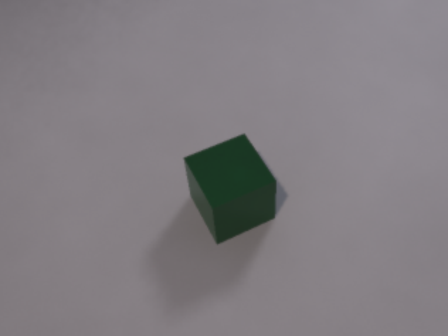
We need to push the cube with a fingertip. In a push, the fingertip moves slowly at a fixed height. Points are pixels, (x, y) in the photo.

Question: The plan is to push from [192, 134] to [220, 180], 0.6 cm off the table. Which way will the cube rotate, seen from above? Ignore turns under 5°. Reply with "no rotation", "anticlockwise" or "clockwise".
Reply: no rotation
